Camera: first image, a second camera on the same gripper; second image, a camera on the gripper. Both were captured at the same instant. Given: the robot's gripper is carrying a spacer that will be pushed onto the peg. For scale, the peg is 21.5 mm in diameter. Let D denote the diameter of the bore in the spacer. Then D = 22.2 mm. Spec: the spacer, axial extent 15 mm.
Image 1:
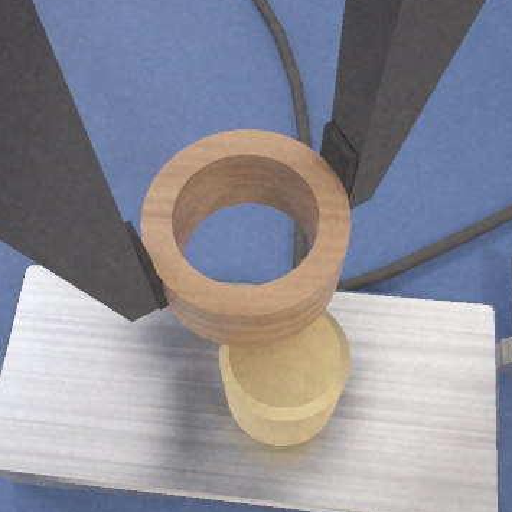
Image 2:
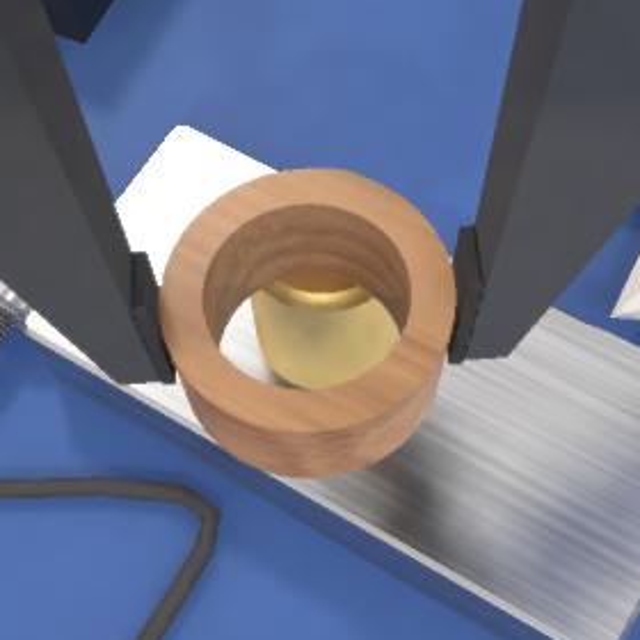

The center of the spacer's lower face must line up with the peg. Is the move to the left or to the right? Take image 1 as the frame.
Right
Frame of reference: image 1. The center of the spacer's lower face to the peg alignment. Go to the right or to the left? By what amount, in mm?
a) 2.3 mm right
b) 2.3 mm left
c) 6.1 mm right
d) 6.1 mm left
c
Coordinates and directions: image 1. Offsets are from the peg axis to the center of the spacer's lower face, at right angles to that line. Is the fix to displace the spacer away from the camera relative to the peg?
No
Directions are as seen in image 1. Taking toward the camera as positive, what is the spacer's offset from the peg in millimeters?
-16.5 mm
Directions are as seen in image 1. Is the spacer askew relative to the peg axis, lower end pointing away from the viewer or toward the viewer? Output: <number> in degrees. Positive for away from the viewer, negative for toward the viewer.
0
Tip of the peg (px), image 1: [284, 353]
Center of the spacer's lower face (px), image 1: [247, 260]
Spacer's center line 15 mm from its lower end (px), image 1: [245, 218]
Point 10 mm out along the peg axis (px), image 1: [286, 333]
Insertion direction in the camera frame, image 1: [0.05, 0.35, 0.94]
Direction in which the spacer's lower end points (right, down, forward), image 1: [0.05, 0.35, 0.94]
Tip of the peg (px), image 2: [323, 230]
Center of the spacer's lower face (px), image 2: [310, 355]
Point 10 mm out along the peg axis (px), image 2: [322, 183]
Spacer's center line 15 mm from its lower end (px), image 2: [306, 294]
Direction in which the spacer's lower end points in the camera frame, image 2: [0.05, 0.35, 0.94]
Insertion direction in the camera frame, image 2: [0.05, 0.35, 0.94]
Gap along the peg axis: 0.1 mm
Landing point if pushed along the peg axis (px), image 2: [310, 356]
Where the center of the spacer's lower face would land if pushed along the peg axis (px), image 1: [247, 260]
